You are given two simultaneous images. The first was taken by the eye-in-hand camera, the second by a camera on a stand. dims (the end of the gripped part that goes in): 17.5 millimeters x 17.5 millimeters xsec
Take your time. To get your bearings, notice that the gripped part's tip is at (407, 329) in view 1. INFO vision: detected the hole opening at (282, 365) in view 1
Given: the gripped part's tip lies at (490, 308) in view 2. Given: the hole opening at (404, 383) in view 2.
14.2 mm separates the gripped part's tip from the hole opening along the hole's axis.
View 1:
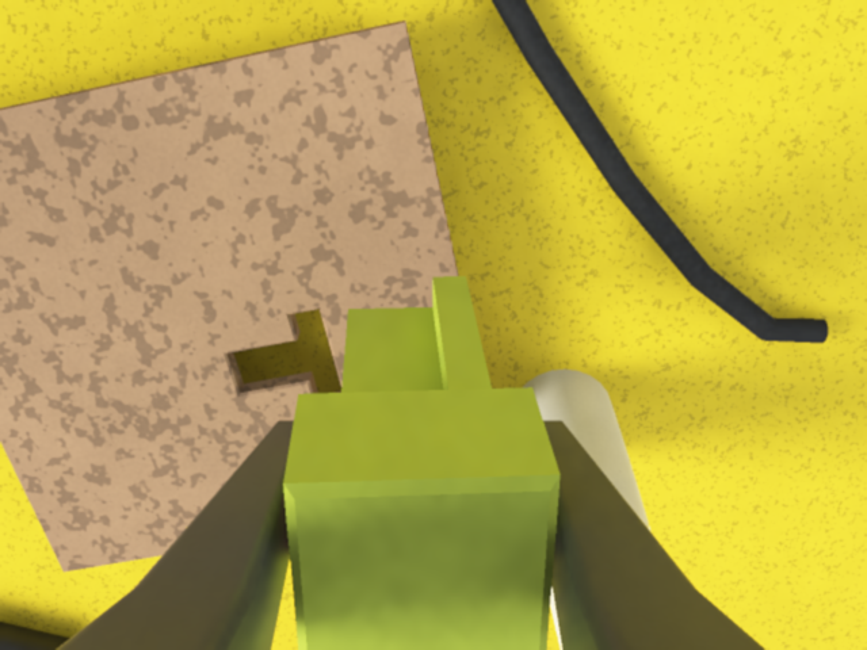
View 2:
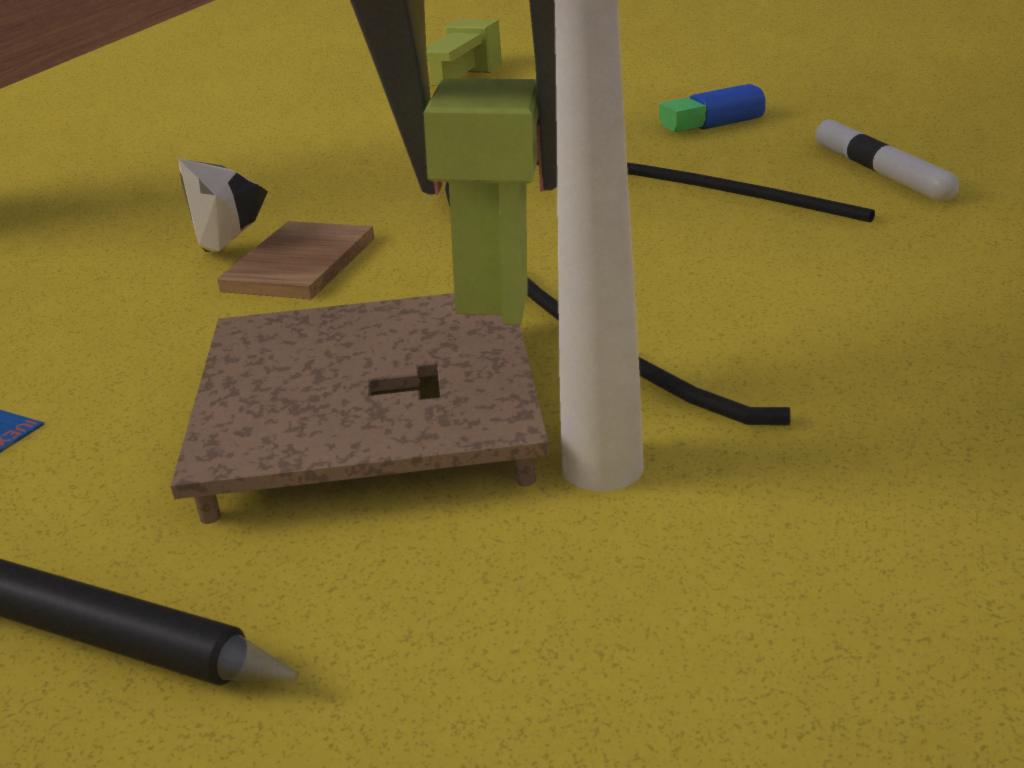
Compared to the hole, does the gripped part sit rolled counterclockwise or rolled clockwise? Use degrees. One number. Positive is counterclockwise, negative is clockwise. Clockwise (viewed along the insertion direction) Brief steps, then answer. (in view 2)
Across its leading end, its midline runs from (459, 307) to (522, 309)
Matched to the hole, that would run from (458, 310) to (522, 306)
So it's rolled about 12° clockwise
Answer: -12
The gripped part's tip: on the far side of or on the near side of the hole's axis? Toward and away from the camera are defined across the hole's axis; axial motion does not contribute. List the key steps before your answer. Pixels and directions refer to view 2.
View 2: leading end at (490, 308), hole at (404, 383)
View 1: leading end at (407, 329), hole at (282, 365)
Let g be the gap along the axis, d the offset away from view 2's camera, and s the offset to the right in view 2
s ≈ 24.4 mm
In view 2 it looks 16.0 mm out along the axis: 0.87 g + 0.49 d - 0.02 s = 16.0
In view 1 it looks -11.0 mm out along the axis: 0.48 g - 0.74 d - 0.47 s = -11.0
Solving: g = 14.1 mm, d = 8.5 mm
Answer: far side
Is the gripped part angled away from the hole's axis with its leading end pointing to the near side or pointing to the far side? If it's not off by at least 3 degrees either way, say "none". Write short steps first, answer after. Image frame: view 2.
If it were straight, the gripped part would be seen about 64° from end-on
It's seen about 62° from end-on
Its tail end leans 64 - 62 = 2° to the near side, so its leading end points to the far side
Answer: none
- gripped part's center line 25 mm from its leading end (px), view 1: (412, 416)
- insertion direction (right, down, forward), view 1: [0.00, -0.42, 0.91]
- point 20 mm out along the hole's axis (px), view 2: (394, 313)
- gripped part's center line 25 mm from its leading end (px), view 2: (488, 219)
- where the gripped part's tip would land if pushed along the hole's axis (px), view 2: (495, 356)
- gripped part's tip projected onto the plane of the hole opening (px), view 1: (409, 293)
